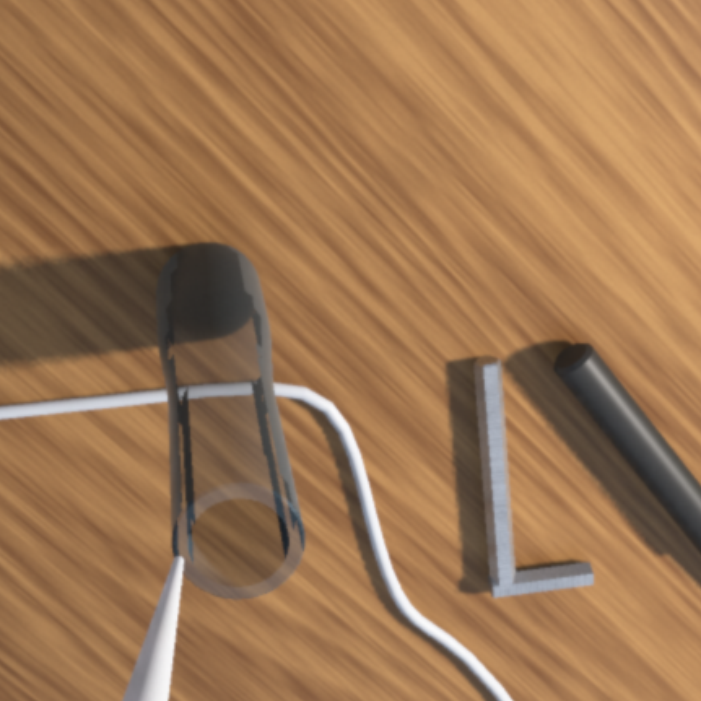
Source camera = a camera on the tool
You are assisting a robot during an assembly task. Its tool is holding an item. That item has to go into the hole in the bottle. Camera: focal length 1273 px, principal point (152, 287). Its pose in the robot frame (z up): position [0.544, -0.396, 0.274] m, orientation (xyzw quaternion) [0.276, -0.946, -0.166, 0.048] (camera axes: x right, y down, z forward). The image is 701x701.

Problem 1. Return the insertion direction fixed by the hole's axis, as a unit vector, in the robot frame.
[0.00, 0.00, -1.00]
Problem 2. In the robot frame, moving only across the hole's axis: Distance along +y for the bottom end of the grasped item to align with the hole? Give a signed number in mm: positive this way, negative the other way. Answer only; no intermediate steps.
-5.5
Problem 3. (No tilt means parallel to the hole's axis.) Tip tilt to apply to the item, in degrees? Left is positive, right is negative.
+8°
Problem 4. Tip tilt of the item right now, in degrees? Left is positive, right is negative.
-8°
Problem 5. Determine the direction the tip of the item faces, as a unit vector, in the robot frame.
[-0.12, -0.08, -0.99]
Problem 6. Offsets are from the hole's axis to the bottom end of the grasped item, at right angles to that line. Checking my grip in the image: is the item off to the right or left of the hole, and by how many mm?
Left, 9.0 mm
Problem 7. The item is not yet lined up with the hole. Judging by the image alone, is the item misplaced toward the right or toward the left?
Toward the left
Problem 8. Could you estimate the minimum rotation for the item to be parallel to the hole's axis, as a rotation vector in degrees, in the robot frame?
[5, -7, 0]
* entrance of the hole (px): (238, 543)
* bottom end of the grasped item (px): (178, 560)
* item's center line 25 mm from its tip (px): (154, 665)
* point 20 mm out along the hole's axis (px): (248, 622)
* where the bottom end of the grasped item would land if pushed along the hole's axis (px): (178, 547)
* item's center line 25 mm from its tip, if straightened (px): (182, 666)
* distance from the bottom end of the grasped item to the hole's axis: 9.0 mm
